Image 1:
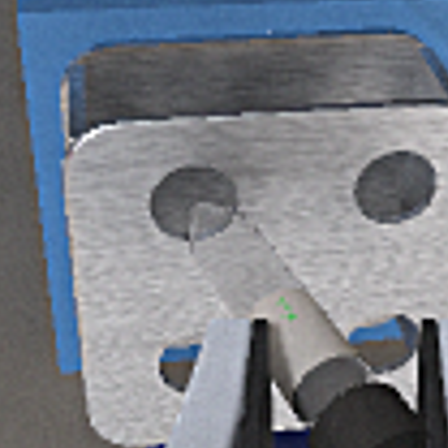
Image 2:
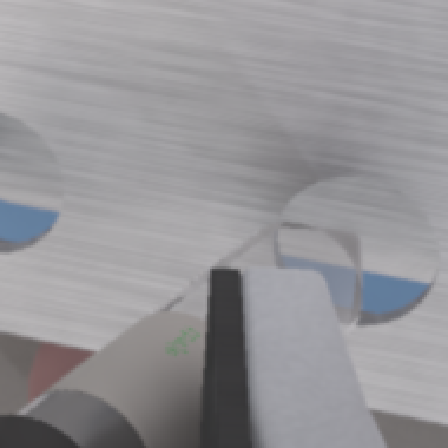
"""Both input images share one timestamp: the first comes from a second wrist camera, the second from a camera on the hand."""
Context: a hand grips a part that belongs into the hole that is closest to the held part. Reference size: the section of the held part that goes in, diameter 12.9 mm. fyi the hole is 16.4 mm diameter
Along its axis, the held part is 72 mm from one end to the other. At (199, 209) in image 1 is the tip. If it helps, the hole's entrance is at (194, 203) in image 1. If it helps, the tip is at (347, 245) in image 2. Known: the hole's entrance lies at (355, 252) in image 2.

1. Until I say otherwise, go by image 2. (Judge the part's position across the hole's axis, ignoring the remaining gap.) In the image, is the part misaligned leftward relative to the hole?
Yes
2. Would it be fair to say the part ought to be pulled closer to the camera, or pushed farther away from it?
pushed
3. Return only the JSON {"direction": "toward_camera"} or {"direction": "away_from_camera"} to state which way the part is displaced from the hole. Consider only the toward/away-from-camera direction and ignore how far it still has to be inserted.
{"direction": "toward_camera"}
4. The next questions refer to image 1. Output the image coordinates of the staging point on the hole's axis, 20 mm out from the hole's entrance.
(207, 266)
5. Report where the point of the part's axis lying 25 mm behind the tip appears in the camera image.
(254, 285)
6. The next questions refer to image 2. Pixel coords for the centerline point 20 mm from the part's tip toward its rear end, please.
(260, 317)
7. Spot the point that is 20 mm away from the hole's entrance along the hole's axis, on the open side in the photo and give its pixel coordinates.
(324, 343)
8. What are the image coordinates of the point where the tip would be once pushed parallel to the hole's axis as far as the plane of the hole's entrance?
(348, 242)
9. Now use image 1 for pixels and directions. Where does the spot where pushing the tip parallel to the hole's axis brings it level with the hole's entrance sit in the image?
(199, 207)
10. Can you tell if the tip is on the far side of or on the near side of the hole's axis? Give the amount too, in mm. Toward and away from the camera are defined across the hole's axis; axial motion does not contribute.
1.0 mm to the far side
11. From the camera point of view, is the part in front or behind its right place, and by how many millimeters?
Behind, 1.0 mm
